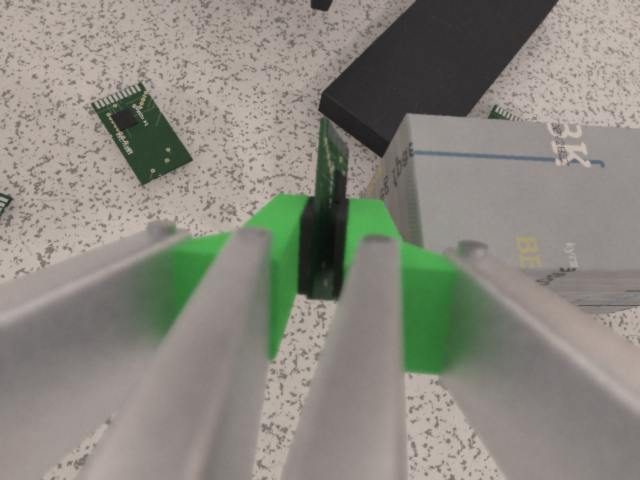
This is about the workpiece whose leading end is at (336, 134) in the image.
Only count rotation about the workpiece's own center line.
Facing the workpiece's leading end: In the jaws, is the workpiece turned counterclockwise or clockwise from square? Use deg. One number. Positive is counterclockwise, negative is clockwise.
-15
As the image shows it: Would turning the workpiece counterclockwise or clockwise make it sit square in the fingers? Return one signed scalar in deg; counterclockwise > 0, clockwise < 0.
-15
